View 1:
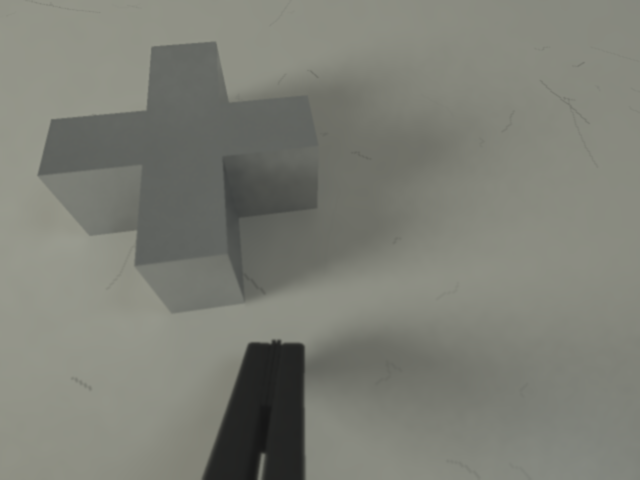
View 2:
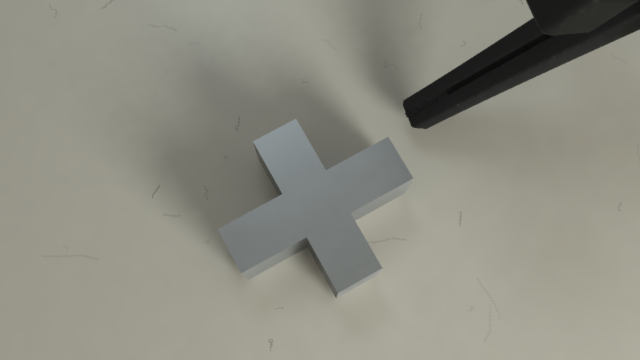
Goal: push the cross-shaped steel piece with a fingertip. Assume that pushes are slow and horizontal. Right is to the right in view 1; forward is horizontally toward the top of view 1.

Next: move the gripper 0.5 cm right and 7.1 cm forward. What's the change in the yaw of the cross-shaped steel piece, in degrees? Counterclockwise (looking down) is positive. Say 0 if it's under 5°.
16
